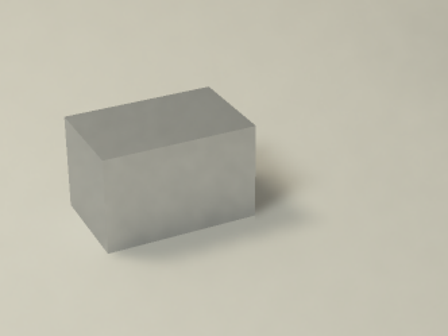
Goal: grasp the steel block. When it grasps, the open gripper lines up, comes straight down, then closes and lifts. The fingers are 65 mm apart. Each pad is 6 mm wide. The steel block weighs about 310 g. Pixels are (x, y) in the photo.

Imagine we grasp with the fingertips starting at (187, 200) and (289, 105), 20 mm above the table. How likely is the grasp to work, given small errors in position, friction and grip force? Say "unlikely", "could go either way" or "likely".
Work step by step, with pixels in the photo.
Way in: clear.
The fingers overlap it by 9 mm from their tips.
They only catch its edge, so the first finger pushes it aside.
Answer: unlikely
